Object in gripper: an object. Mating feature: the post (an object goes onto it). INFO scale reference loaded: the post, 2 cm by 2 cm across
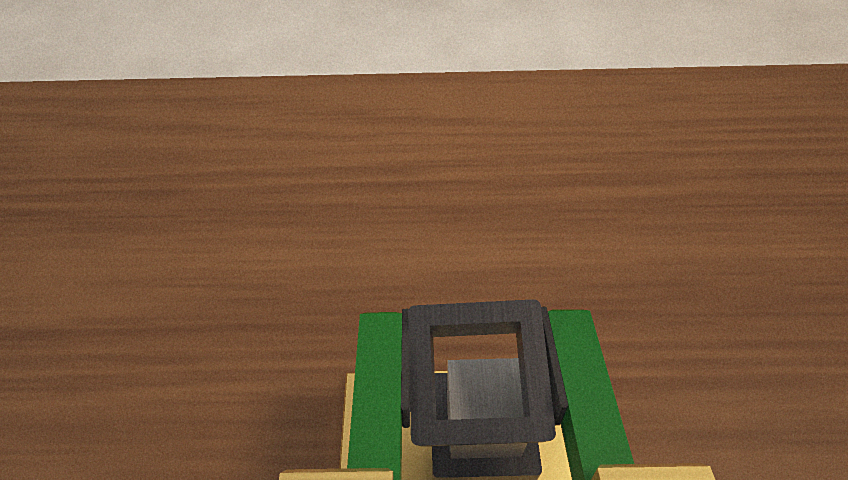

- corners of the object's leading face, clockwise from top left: (413, 318), (533, 313), (548, 442), (416, 446)
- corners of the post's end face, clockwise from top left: (447, 360), (521, 358), (531, 433), (451, 435)
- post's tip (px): (487, 394)
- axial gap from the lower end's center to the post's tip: 12.7 mm
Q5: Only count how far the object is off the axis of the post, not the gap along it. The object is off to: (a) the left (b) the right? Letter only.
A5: a
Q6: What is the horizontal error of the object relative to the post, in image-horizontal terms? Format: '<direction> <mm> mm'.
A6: left 3.3 mm
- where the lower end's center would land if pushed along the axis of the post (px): (474, 396)
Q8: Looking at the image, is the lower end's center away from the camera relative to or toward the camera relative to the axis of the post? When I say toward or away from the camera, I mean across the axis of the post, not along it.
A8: toward
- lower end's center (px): (477, 377)
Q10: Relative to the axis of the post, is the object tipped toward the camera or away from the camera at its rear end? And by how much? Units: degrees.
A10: 15° toward
